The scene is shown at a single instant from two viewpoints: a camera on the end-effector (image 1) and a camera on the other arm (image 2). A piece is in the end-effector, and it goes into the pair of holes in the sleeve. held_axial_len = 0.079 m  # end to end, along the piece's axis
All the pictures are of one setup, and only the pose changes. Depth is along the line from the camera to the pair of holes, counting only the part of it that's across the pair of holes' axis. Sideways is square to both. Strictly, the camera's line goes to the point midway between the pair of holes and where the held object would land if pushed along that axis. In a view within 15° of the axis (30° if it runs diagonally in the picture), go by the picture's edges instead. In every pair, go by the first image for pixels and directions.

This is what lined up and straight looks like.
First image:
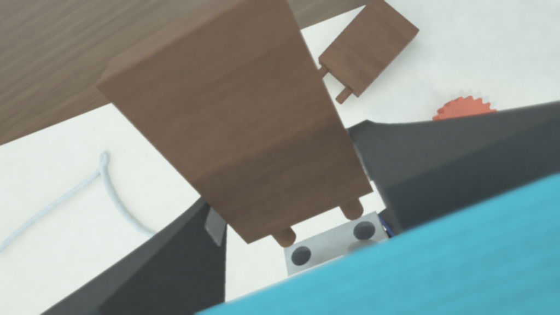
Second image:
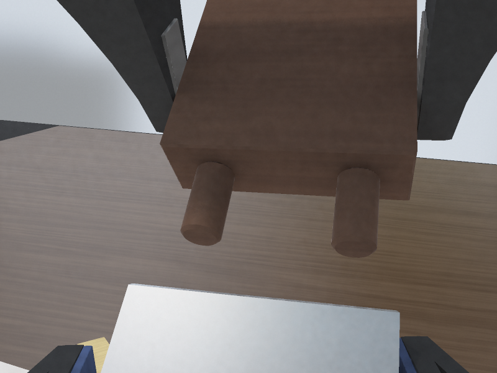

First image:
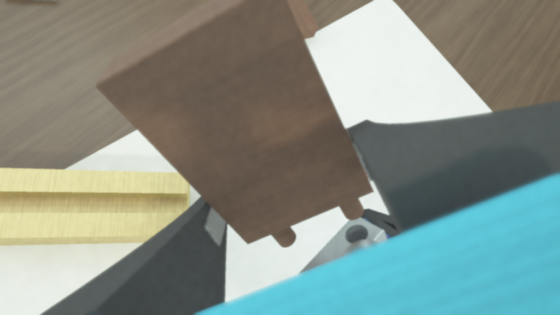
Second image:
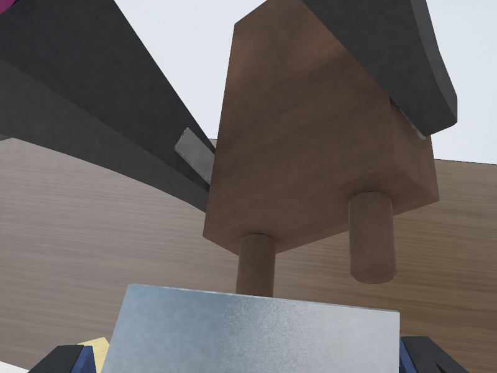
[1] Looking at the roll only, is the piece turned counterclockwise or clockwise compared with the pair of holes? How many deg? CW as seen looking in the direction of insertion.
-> clockwise, 34°
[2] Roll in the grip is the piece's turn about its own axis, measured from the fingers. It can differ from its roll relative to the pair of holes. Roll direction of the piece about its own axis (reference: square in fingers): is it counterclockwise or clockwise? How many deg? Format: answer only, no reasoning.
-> 0°
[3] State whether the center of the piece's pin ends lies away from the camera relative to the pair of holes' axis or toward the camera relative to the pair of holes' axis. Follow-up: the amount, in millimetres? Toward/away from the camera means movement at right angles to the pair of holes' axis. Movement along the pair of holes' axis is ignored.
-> away, 9.7 mm

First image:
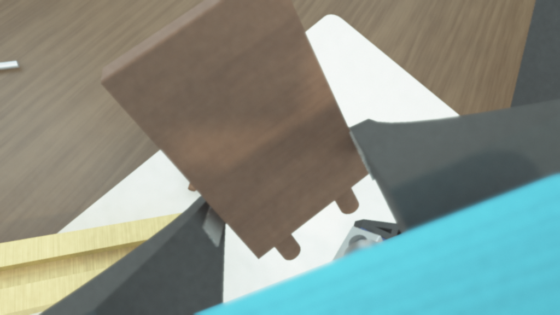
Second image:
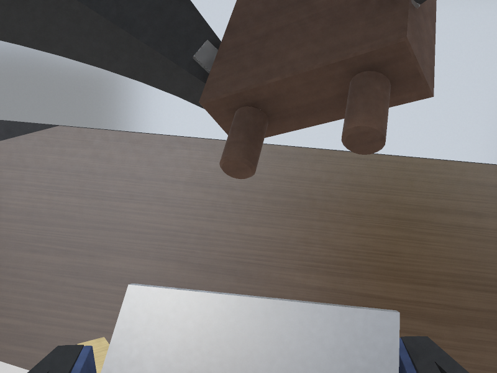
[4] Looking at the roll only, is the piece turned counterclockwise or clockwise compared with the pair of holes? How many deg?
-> clockwise, 23°
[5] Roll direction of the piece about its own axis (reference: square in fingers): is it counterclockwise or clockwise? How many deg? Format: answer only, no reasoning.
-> counterclockwise, 21°

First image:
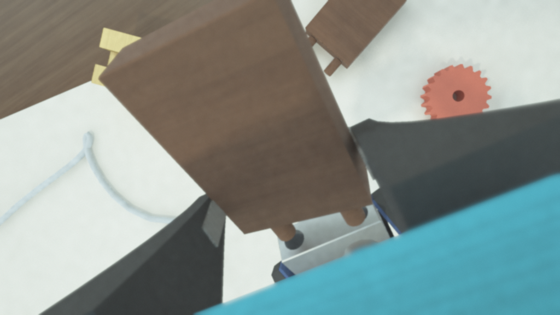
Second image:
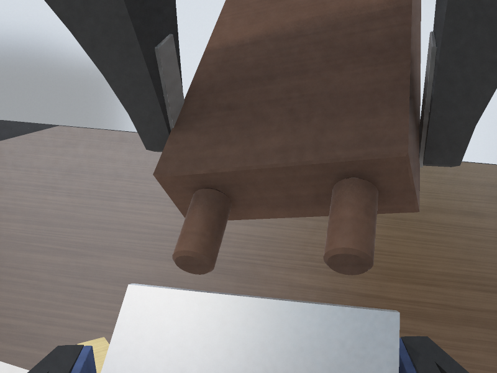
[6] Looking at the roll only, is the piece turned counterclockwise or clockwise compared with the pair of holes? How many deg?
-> clockwise, 12°
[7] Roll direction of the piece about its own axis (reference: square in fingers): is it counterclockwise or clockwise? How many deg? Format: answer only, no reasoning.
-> clockwise, 12°
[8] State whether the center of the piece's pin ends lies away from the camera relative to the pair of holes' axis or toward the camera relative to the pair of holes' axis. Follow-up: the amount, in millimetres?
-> toward, 3.0 mm

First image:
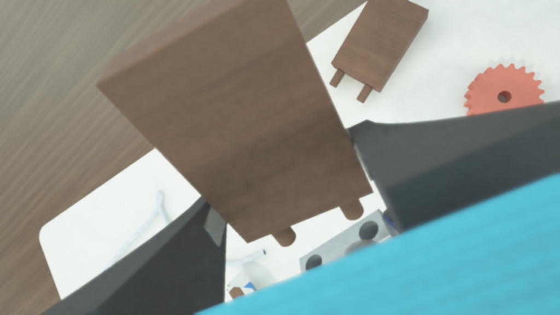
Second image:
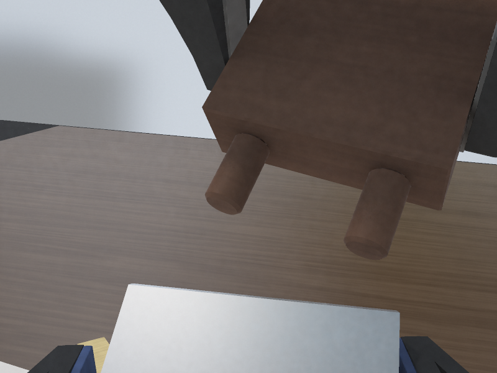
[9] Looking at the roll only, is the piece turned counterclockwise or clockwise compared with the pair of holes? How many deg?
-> clockwise, 1°
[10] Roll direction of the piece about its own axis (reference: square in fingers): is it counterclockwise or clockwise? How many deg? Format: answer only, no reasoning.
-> clockwise, 1°
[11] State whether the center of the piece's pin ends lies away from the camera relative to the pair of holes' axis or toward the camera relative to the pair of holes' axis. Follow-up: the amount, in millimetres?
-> toward, 1.1 mm
